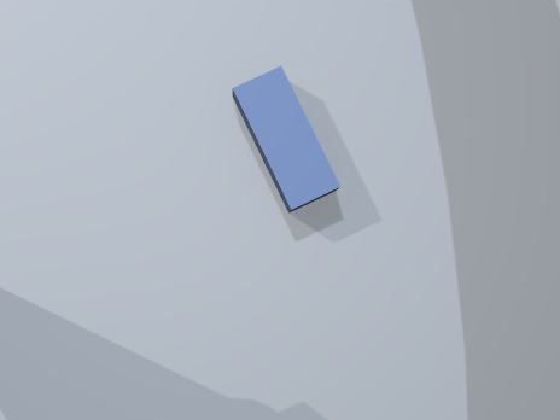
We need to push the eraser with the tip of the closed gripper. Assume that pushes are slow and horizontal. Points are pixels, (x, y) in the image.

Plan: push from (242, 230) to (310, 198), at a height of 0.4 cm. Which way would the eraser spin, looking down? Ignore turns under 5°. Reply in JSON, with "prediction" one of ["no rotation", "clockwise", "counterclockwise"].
{"prediction": "counterclockwise"}

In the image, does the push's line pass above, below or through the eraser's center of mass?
Below it

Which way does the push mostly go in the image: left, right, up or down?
right
